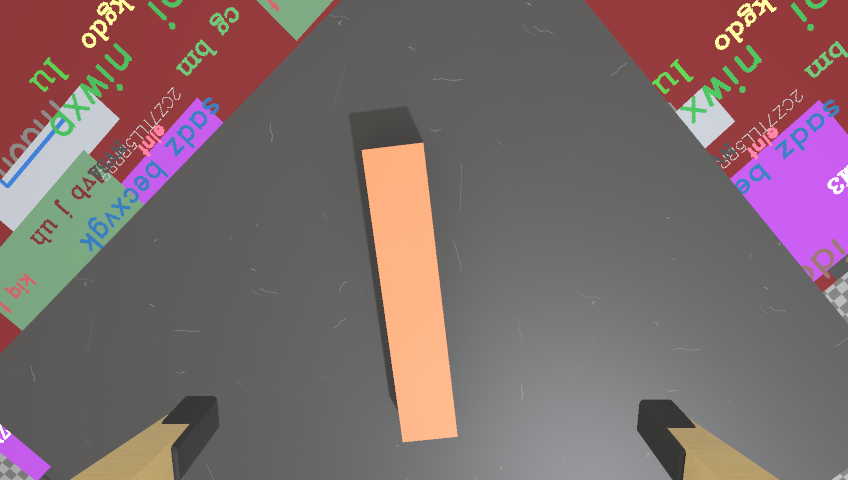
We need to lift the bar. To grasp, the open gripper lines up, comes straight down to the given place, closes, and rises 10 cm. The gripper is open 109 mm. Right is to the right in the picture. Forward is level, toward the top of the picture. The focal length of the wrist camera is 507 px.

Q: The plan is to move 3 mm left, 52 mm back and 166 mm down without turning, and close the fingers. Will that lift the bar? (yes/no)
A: yes

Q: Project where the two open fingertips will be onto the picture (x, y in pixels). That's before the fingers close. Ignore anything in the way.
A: (333, 344) and (514, 346)

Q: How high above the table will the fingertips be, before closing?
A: 7 mm

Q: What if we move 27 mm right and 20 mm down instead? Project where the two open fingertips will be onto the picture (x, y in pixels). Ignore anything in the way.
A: (336, 377) and (702, 380)
